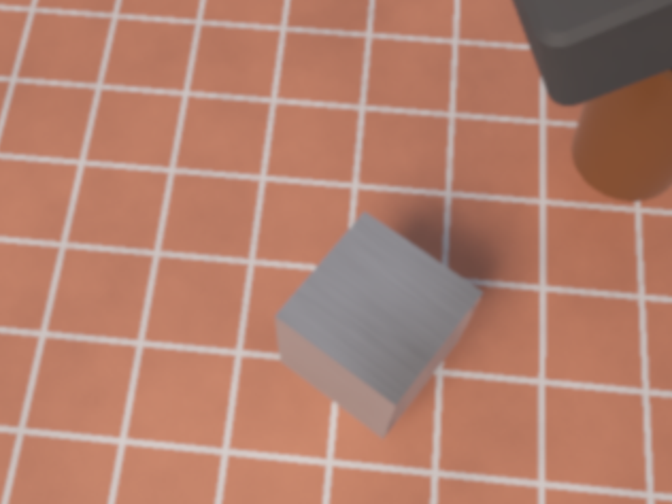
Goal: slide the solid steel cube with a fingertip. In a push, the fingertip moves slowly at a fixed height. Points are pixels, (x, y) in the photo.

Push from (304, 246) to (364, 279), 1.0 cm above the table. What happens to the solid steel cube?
It slides, and turns clockwise by about 25° (seen from above).
